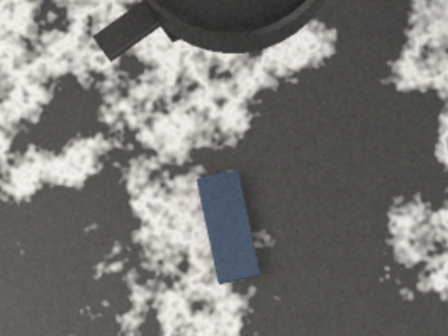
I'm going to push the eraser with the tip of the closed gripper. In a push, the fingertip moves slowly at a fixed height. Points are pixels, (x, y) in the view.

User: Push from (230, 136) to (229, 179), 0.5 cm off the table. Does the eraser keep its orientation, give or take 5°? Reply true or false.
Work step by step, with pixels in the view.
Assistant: In the view, it goes mostly down.
The center of mass is at (228, 227).
The push's line passes through the center of mass.
Pushing down, through the center of mass, slides it with almost no turn.
Answer: true
